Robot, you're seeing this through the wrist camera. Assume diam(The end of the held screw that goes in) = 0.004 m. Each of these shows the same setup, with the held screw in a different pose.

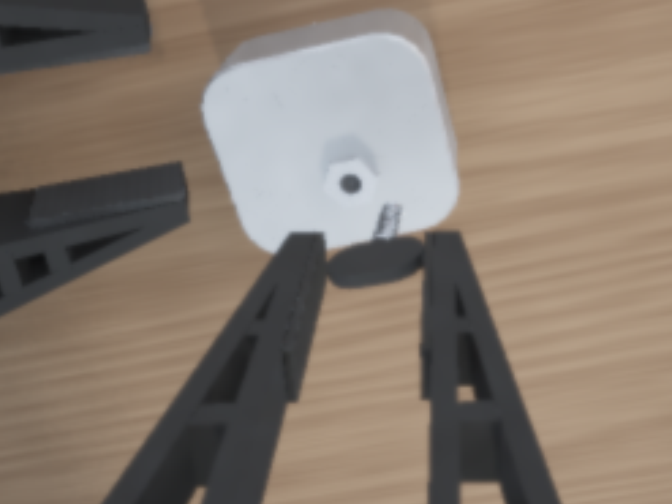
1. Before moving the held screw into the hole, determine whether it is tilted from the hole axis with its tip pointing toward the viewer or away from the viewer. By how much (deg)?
away, 2°
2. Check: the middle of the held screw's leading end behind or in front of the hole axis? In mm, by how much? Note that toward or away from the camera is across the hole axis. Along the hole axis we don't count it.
in front, 2 mm
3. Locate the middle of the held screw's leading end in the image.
(392, 211)
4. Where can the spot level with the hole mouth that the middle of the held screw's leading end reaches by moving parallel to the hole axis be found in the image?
(396, 182)

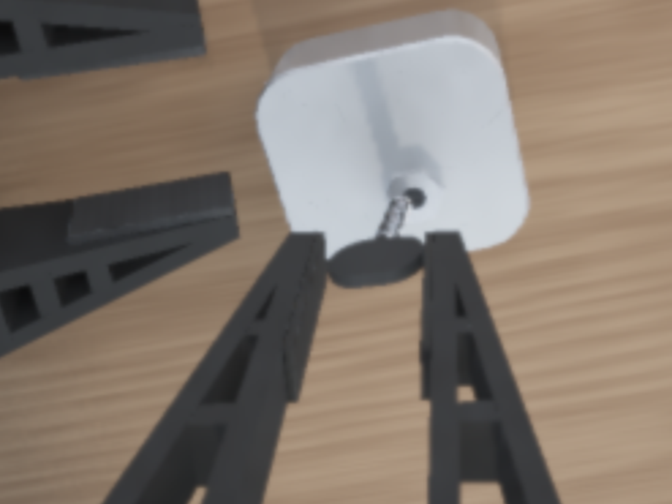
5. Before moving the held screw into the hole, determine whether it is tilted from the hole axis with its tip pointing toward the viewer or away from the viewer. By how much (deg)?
toward, 2°
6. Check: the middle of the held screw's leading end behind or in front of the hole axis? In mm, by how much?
behind, 1 mm
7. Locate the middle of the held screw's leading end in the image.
(400, 205)
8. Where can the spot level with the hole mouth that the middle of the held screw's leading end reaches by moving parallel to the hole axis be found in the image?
(400, 204)

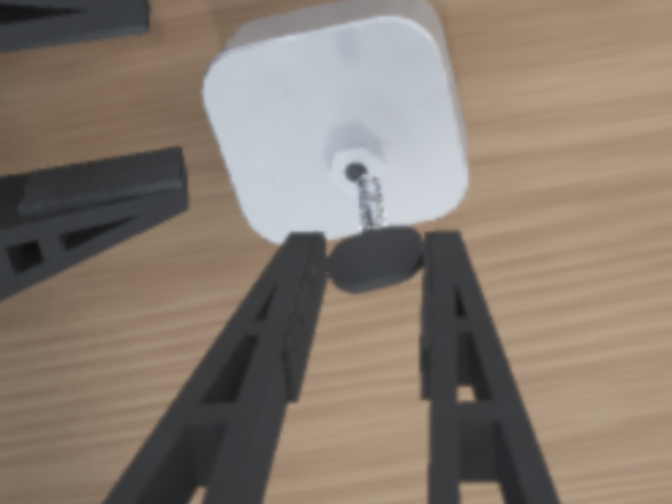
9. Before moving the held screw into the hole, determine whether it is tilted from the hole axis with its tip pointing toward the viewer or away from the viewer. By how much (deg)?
toward, 11°
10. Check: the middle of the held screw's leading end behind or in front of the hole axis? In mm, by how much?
in front, 2 mm
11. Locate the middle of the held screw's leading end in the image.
(368, 182)
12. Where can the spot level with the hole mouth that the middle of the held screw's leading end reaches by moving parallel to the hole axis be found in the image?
(372, 164)

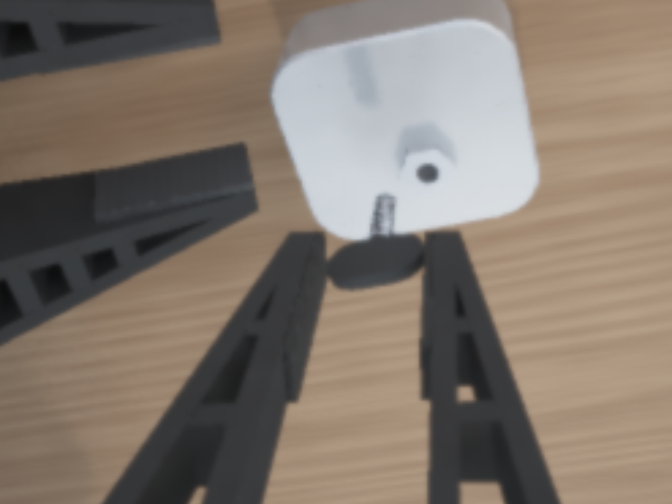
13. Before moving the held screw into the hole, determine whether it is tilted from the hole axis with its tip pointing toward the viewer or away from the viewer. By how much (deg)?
away, 6°
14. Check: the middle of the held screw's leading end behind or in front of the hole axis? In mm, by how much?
behind, 3 mm
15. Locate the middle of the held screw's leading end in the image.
(386, 202)
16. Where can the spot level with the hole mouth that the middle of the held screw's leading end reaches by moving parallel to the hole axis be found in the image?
(388, 185)

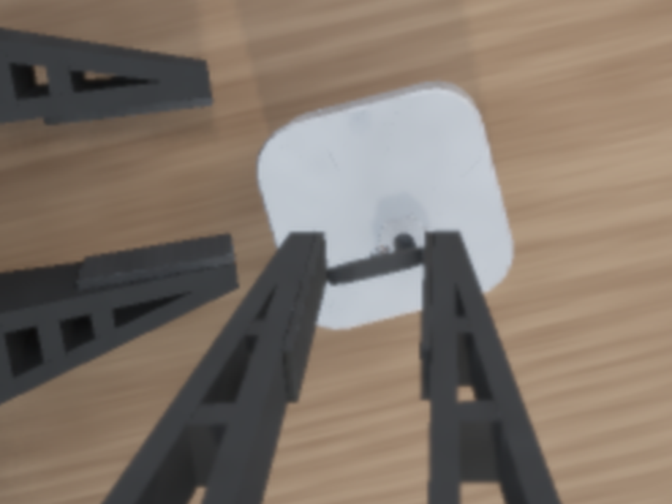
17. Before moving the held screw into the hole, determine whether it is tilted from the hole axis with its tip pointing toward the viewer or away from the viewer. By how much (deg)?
away, 12°
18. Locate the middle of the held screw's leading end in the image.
(382, 256)
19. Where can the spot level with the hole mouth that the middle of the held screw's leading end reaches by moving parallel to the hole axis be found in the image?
(385, 244)

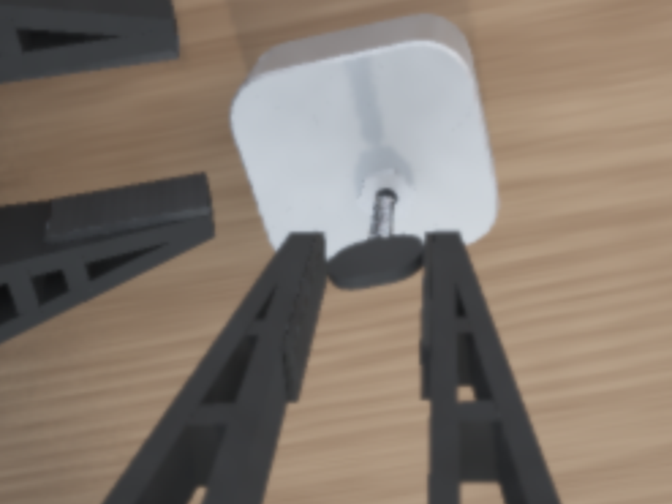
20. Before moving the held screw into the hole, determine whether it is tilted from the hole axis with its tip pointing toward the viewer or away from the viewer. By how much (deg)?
0°
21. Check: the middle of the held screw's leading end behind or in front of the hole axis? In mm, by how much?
0 mm
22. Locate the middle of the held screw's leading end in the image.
(385, 206)
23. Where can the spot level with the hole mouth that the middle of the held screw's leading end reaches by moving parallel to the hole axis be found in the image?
(386, 198)

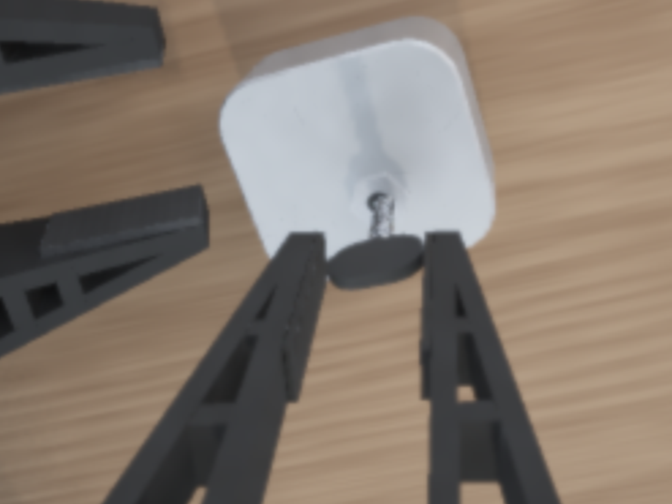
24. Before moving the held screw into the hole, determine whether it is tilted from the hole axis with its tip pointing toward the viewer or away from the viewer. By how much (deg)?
toward, 1°
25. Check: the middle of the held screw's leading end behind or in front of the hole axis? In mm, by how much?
0 mm
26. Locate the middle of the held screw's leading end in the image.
(385, 206)
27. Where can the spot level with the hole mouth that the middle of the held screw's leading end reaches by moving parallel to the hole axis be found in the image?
(385, 206)

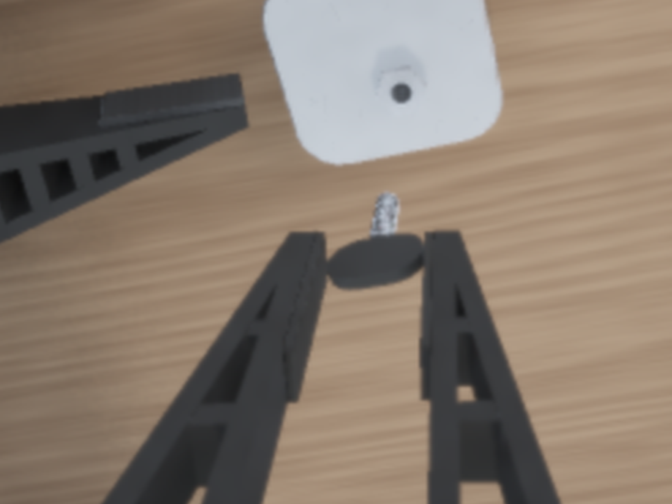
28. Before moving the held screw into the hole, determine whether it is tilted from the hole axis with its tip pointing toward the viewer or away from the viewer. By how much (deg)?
toward, 2°
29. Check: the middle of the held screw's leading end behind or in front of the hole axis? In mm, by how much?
behind, 10 mm
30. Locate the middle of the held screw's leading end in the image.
(387, 202)
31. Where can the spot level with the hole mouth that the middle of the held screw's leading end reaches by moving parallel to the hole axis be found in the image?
(397, 141)
